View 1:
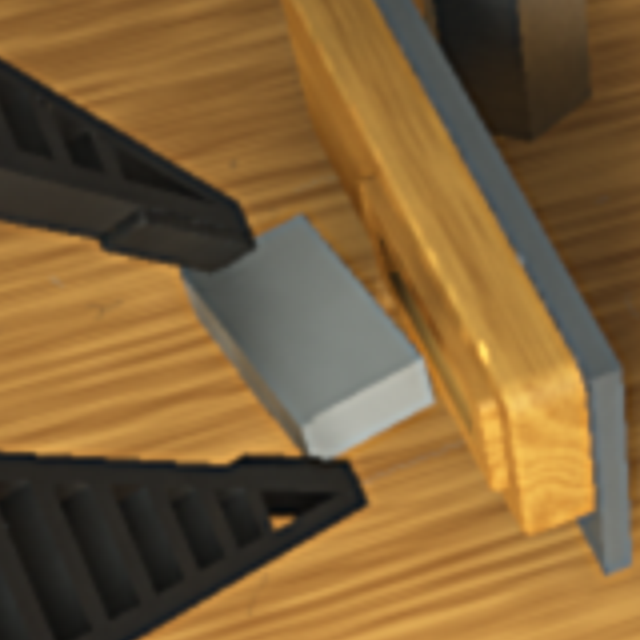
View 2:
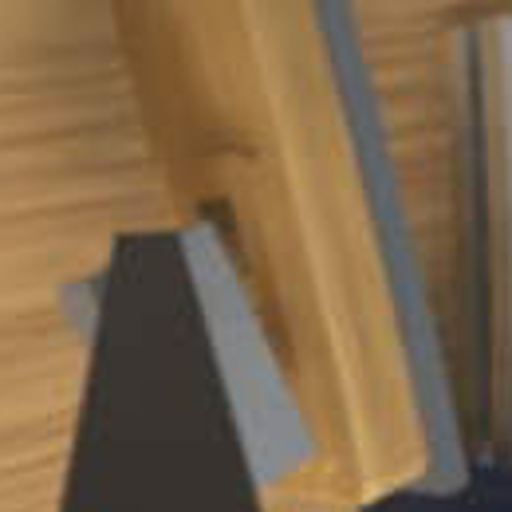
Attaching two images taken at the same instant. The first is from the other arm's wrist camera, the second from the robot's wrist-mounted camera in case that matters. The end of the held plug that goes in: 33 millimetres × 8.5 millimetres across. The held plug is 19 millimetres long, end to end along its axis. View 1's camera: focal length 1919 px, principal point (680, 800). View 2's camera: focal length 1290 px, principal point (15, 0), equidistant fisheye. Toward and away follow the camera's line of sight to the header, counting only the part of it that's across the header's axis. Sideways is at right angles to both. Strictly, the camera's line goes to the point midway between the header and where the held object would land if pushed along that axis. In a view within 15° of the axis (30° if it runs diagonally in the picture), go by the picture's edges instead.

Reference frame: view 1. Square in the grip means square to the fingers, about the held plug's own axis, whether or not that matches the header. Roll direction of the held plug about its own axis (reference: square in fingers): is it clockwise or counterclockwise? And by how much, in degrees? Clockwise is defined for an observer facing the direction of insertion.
counterclockwise, 27°

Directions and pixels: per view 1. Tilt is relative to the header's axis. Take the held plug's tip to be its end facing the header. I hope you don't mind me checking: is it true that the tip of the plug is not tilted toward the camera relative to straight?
Yes

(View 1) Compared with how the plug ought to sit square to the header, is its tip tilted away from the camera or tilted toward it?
Away from the camera

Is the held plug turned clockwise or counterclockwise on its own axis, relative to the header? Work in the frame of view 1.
counterclockwise

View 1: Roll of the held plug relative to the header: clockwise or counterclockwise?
counterclockwise

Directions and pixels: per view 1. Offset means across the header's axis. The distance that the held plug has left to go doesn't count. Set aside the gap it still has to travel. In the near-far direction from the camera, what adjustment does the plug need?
Move it farther from the camera.

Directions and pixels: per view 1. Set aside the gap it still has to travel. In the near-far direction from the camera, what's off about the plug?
It's too near the camera.

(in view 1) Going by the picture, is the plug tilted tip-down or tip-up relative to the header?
tip-up

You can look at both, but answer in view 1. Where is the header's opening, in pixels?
(425, 336)

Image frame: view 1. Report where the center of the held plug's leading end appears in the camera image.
(368, 305)

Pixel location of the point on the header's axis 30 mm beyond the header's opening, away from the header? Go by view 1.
(225, 411)

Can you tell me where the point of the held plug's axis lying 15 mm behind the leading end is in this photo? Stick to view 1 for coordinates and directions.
(271, 356)

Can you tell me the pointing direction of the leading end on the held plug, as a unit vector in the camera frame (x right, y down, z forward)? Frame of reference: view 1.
[0.82, -0.51, 0.24]

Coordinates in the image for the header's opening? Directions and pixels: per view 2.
(242, 316)

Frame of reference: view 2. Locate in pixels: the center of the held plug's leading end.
(248, 339)

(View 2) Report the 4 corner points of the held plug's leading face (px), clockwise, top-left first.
(176, 228), (210, 219), (319, 451), (282, 450)

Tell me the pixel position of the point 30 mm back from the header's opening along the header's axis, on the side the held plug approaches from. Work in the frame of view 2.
(52, 388)

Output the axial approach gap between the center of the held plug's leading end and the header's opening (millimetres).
7.2 mm

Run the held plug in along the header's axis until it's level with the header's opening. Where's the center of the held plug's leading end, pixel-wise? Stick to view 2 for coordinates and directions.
(291, 321)

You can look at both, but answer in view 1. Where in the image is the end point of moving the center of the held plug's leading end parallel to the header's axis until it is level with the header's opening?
(417, 287)
